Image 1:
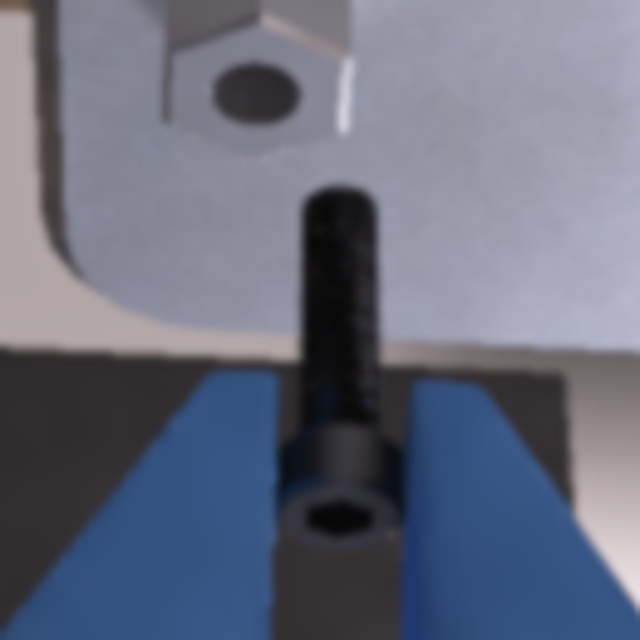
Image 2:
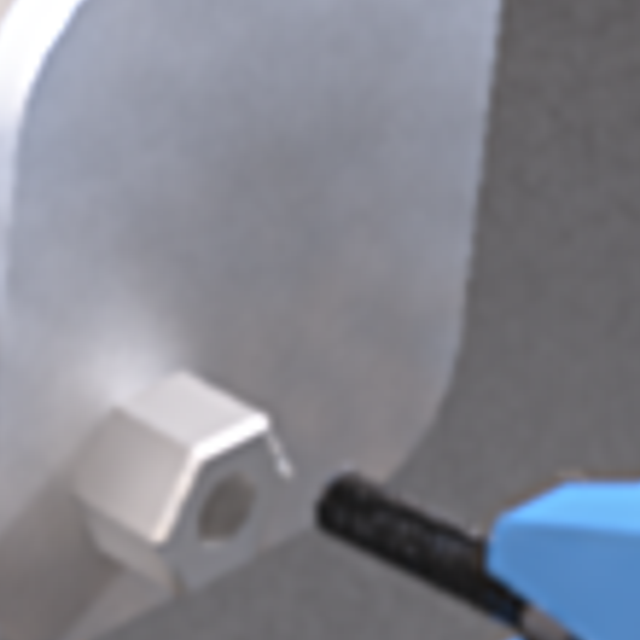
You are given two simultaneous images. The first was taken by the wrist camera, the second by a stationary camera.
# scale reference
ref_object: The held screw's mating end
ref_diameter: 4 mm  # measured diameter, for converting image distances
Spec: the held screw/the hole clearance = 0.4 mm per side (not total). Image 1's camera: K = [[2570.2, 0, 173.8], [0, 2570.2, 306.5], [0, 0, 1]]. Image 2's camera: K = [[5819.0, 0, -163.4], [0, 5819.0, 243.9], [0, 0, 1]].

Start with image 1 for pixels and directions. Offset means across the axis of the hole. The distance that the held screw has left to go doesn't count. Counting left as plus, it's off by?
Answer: -4.4 mm
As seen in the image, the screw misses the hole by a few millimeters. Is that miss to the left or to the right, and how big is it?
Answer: To the right, 4.4 mm
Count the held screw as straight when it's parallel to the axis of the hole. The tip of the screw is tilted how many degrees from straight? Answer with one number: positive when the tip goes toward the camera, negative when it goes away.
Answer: +3°
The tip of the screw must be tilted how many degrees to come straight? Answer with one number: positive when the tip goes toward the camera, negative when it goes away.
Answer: -3°
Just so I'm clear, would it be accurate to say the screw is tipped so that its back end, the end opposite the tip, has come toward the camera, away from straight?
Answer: No
